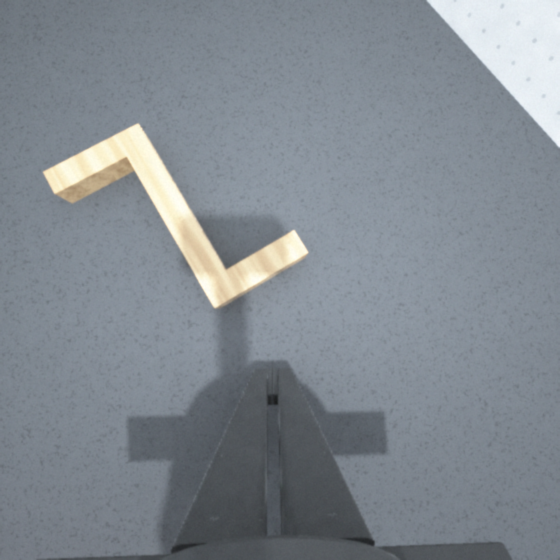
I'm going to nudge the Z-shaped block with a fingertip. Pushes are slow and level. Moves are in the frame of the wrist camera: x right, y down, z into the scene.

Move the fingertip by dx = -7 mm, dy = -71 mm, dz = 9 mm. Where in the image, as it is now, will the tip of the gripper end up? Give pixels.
[259, 239]

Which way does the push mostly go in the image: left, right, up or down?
up

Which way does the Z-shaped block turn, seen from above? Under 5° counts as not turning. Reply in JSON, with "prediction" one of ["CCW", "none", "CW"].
{"prediction": "CCW"}
